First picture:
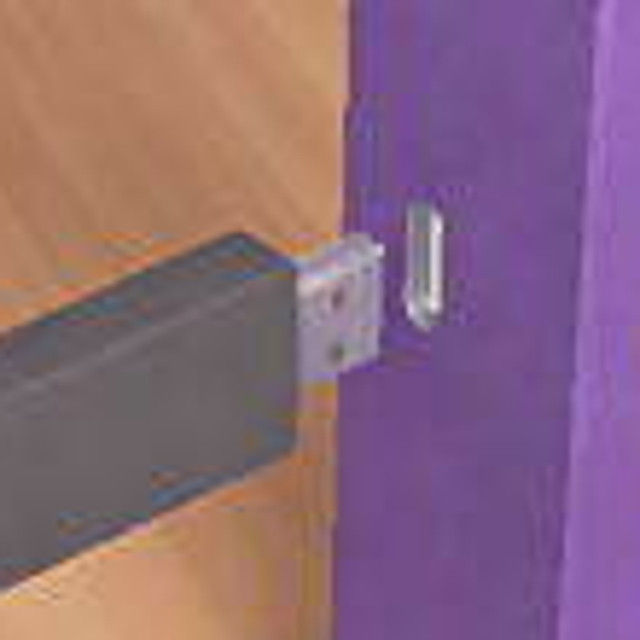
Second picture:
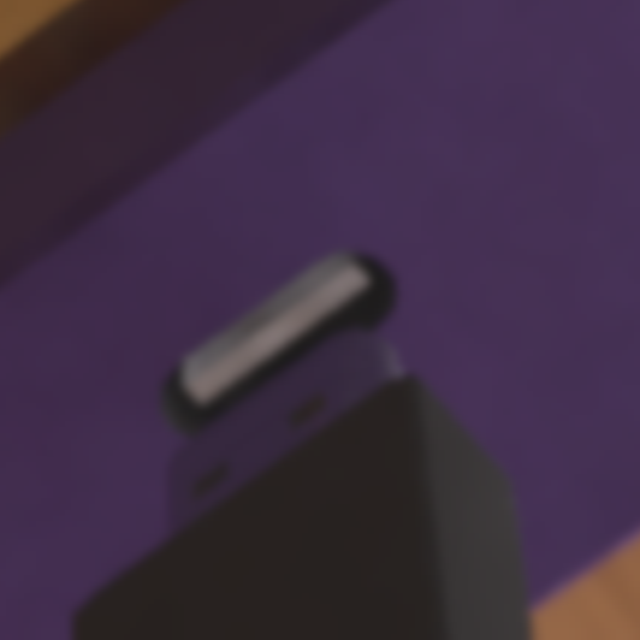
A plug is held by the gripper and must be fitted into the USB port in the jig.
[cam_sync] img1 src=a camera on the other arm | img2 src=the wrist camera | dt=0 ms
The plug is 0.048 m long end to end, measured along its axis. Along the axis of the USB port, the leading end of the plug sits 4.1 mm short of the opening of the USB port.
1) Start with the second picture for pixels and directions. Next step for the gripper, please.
It's lined up and straight, so guide it straight in.
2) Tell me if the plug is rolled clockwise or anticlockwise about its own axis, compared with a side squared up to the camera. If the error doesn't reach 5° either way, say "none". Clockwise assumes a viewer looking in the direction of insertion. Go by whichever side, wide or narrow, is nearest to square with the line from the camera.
anticlockwise
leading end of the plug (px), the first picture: (368, 294)
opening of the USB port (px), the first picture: (424, 267)
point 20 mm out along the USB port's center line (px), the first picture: (144, 396)
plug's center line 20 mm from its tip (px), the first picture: (83, 425)
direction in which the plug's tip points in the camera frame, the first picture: [0.83, -0.32, 0.45]
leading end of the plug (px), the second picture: (281, 416)
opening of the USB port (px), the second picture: (278, 346)
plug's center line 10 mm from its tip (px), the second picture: (293, 599)
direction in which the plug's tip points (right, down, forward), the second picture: [0.00, -0.27, 0.96]
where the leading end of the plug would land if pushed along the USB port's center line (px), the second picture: (276, 347)
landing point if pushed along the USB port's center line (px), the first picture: (424, 268)
